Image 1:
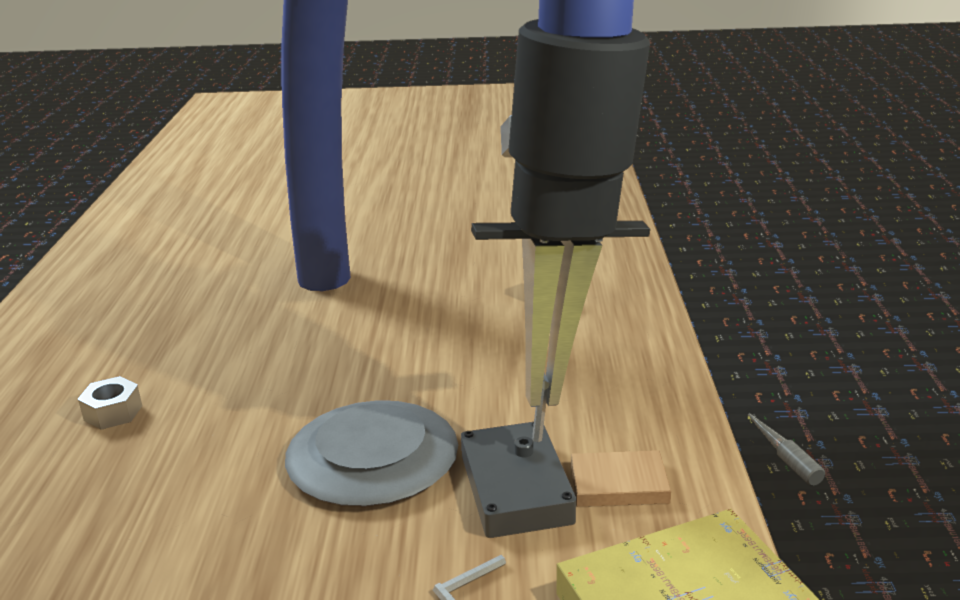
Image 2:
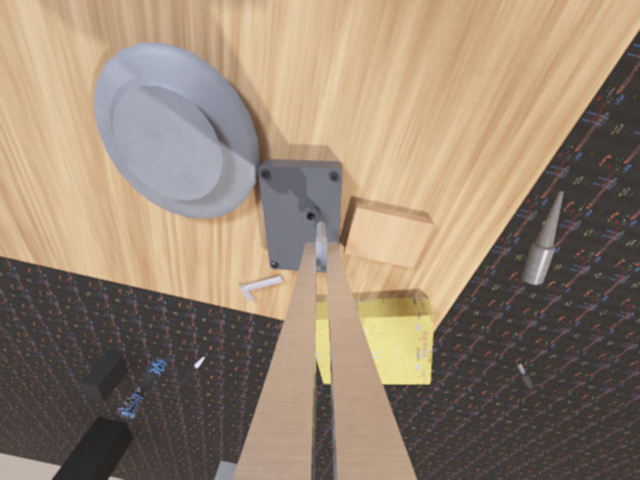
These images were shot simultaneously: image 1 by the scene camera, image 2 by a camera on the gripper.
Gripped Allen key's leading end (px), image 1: (536, 439)
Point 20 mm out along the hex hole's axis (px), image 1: (523, 417)
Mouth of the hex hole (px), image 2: (310, 216)
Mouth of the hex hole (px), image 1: (523, 441)
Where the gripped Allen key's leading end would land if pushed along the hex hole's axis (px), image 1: (536, 444)

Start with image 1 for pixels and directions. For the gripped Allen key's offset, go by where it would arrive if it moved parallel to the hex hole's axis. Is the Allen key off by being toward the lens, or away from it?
Toward the lens, 2.8 mm.

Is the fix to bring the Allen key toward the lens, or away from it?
Away from the lens, 2.8 mm.
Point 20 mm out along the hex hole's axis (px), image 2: (306, 229)

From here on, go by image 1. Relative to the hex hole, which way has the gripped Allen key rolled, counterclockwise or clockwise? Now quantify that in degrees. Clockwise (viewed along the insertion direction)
Hard to tell from this view: probably between 4° clockwise and 24° counterclockwise. I'd look again from closer, or from another side.
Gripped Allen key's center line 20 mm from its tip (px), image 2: (321, 239)
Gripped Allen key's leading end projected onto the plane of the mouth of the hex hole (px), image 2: (321, 222)

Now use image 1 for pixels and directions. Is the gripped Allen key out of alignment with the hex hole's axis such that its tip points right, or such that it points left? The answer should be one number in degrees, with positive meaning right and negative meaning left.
-6

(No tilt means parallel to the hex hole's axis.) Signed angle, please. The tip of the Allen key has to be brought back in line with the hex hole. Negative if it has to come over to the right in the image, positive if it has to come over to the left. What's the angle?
-6°
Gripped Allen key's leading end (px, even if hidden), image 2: (321, 225)
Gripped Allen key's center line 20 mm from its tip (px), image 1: (539, 415)
